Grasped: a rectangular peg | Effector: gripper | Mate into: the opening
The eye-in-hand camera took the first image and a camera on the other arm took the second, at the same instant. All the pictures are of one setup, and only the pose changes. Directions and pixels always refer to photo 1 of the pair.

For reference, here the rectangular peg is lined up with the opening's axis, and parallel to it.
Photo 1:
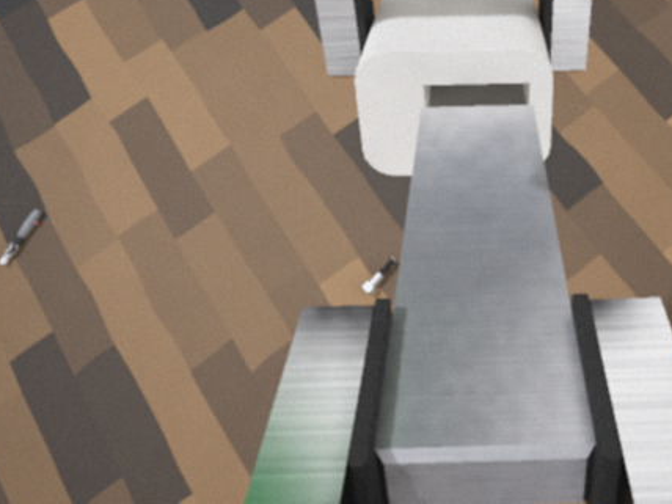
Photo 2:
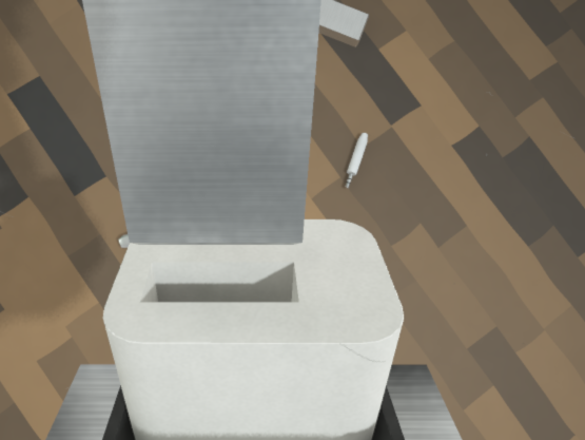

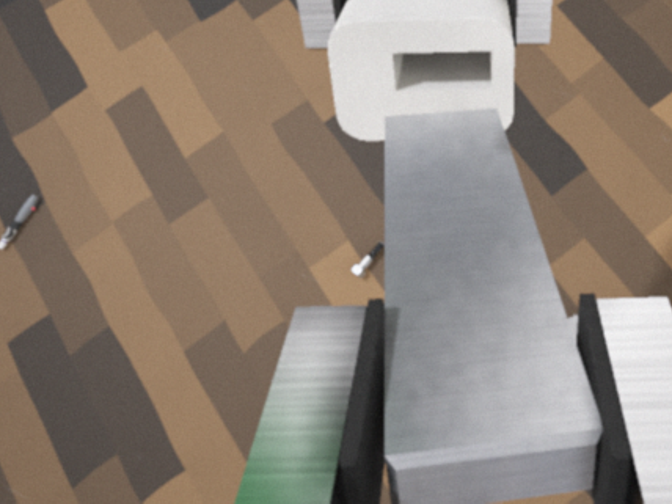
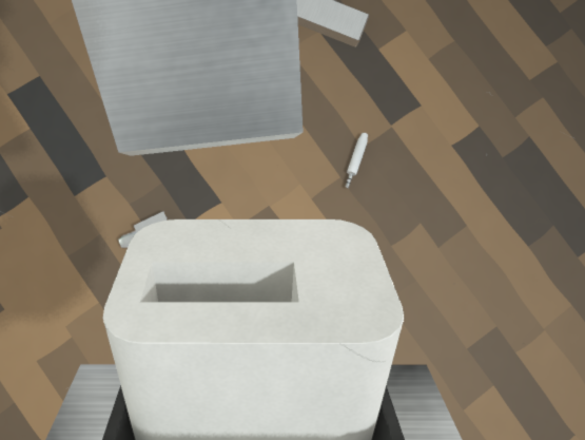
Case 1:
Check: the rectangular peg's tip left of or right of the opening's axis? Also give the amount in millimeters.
1 mm right
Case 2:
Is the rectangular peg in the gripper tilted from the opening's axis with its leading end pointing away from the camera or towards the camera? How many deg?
2 deg away
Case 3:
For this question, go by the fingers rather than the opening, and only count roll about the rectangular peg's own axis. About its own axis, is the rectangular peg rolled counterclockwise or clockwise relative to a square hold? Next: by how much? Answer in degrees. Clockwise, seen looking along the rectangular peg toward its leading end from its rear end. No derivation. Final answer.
0 deg
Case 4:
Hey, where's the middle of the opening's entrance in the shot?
[443, 71]
